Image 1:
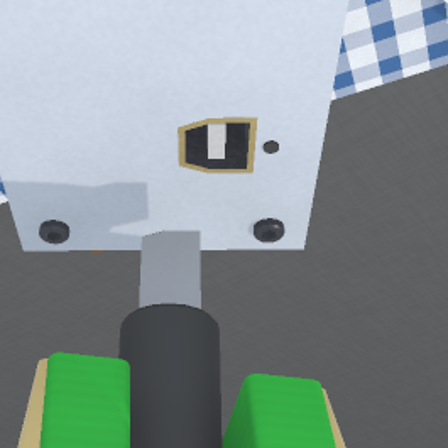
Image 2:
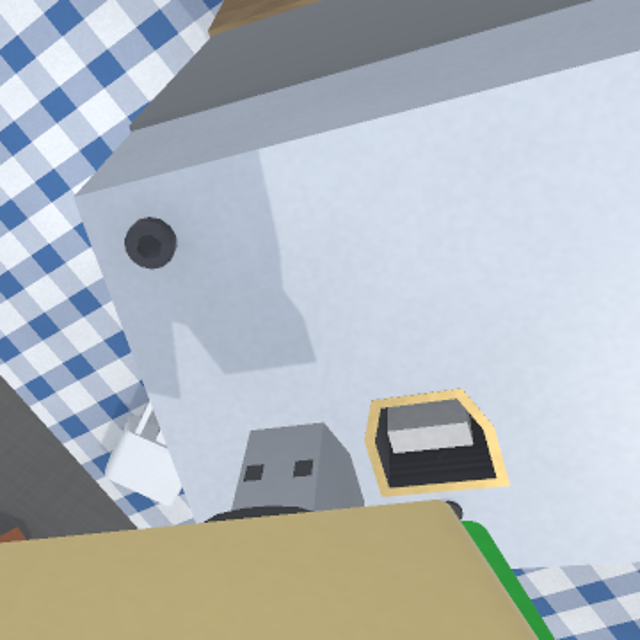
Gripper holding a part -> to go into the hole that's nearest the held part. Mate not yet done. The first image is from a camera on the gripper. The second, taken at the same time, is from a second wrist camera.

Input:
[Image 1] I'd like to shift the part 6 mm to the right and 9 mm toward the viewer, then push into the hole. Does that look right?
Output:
Yes. It's already straight, so go ahead.
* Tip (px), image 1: x=171, y=247
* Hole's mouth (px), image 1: x=216, y=146
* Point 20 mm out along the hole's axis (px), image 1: x=219, y=281
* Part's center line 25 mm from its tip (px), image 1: x=168, y=430
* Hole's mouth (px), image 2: x=430, y=443
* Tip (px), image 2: x=299, y=465
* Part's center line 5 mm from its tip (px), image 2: x=293, y=507
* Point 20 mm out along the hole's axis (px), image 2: x=441, y=626
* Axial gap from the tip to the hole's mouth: 9 mm
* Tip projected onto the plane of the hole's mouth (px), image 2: x=309, y=398
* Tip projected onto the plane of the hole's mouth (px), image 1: x=172, y=189
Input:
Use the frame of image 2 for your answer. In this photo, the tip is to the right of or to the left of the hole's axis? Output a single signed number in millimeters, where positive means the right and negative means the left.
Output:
-10
